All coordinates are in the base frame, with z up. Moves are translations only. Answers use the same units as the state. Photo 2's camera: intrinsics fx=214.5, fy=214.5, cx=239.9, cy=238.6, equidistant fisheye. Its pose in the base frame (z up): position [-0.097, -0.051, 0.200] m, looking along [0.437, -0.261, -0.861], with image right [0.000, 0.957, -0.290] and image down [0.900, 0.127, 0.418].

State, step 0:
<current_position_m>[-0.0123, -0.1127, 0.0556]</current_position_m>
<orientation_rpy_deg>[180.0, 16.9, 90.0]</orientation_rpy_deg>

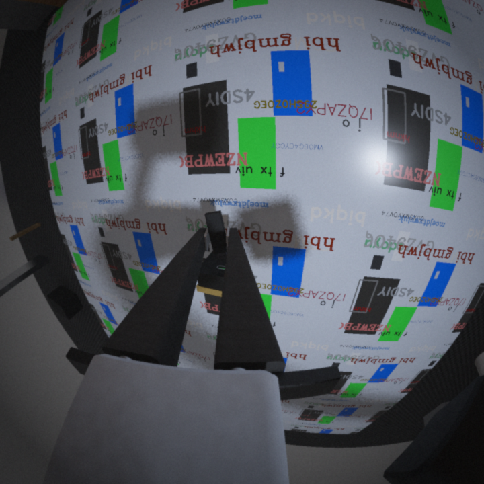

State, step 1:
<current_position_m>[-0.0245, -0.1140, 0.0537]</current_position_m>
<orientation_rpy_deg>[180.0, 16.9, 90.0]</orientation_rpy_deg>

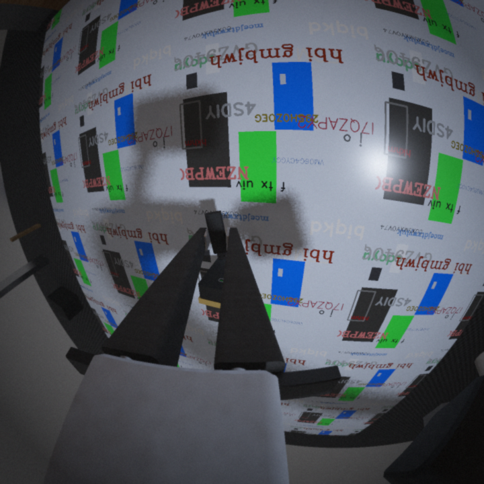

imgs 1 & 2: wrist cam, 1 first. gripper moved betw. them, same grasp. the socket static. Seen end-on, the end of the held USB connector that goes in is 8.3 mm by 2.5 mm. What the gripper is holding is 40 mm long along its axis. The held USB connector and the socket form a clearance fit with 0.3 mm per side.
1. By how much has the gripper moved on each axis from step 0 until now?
[-0.0122, -0.0013, -0.0019]

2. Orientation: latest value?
[180.0, 16.9, 90.0]

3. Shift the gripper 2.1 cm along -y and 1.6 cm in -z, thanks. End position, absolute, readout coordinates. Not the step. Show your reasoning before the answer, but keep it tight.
Now at [-0.0245, -0.1140, 0.0537]
Move by [0.0000, -0.0210, -0.0160]
x: -0.0245 + 0.0000 = -0.0245
y: -0.1140 - 0.0210 = -0.1350
z: 0.0537 - 0.0160 = 0.0377
=> [-0.0245, -0.1350, 0.0377]
